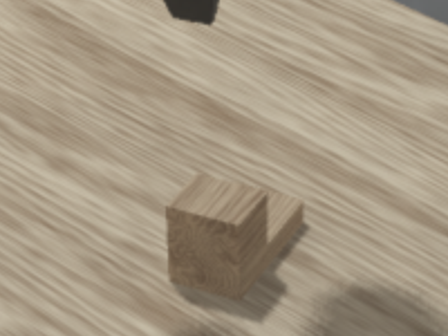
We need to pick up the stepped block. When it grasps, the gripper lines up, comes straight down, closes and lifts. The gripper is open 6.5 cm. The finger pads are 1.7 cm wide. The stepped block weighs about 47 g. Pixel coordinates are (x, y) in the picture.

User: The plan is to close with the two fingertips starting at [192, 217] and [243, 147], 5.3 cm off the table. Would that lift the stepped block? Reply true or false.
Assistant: false
